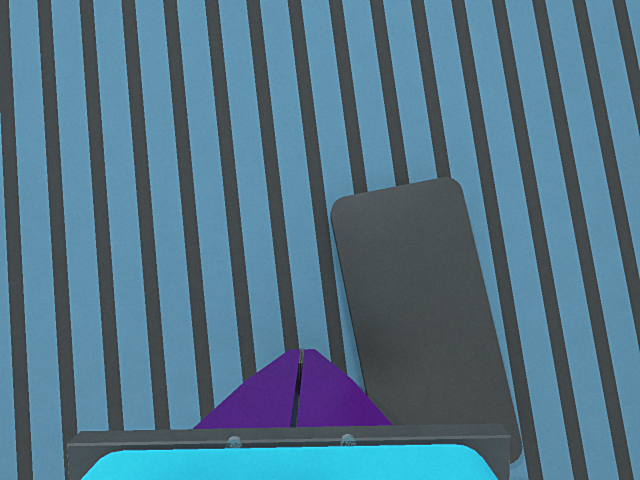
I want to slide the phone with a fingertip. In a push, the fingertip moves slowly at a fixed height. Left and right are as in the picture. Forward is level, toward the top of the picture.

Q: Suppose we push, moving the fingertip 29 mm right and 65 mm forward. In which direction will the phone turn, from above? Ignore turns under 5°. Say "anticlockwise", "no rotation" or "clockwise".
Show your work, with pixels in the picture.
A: The push goes from [302, 363] to [355, 243].
In the picture, it goes mostly up.
The center of mass is at [421, 324].
The push's line passes left of the center of mass.
Pushing up, left of the center of mass, turns it clockwise.
Answer: clockwise
